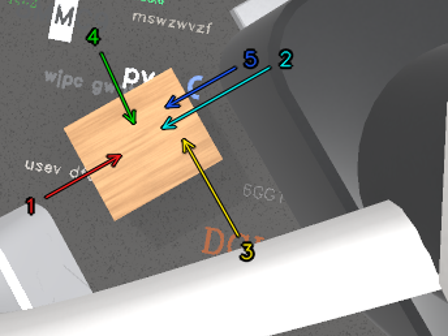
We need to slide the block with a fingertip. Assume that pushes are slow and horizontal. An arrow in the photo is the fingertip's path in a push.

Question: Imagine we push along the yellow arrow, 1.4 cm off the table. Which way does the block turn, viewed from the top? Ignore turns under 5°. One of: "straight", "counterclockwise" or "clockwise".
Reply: counterclockwise
